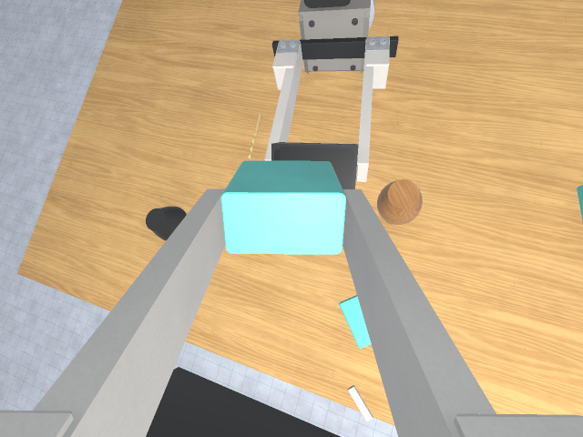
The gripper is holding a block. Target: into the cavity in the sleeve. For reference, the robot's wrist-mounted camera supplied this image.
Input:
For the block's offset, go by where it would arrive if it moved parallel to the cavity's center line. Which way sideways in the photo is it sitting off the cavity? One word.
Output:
left
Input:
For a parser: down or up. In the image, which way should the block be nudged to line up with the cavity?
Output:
up
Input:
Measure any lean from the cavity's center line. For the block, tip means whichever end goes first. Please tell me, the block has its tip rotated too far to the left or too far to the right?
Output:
Too far to the left.
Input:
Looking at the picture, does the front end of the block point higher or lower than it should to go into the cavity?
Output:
higher
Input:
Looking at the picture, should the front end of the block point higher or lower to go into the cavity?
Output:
lower
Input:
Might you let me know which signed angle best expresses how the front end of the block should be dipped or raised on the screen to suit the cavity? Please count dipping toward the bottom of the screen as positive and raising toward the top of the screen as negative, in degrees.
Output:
+8°
